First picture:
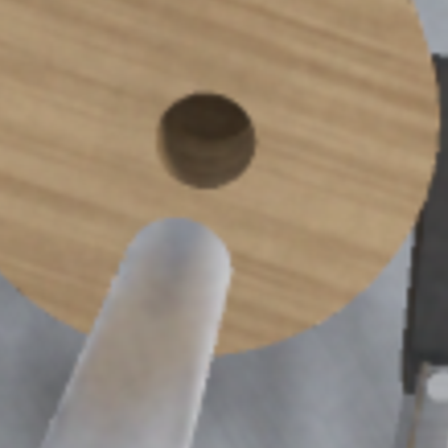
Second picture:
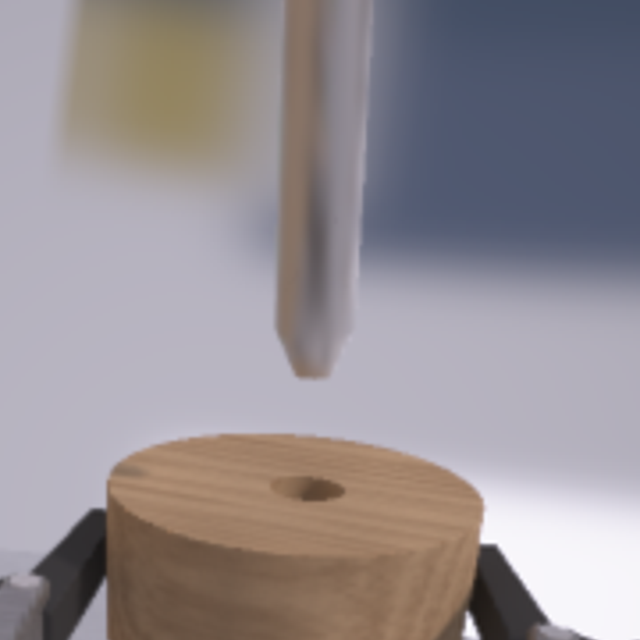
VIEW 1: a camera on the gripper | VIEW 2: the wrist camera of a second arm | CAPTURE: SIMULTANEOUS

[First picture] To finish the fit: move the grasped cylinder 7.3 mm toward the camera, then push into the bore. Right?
No. Swing the grasped cylinder's rear end 3° right, pivoting on its tip. Then make that move, and guide it straight in.

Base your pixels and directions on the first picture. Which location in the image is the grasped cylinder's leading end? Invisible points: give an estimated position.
[184, 247]

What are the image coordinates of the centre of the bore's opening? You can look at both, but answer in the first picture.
[205, 141]

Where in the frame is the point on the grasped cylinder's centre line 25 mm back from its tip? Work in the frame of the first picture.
[157, 326]

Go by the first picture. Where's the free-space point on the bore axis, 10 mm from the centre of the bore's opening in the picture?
[201, 163]

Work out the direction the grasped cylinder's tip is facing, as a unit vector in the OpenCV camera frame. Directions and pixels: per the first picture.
[0.04, -0.22, 0.97]

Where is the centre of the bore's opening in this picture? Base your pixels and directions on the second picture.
[307, 488]

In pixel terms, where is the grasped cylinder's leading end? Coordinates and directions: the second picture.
[312, 375]

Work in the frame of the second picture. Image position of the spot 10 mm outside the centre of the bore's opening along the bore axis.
[311, 434]

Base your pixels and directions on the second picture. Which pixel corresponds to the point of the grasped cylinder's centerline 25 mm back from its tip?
[319, 213]

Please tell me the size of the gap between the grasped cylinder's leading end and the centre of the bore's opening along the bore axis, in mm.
21.8

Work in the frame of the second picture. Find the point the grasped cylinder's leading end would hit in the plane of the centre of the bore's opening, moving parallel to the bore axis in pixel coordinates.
[301, 501]

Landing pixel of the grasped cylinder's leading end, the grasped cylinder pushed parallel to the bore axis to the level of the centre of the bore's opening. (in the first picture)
[195, 191]

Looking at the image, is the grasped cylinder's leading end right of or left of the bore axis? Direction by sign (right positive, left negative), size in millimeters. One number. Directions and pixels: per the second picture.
-0.7
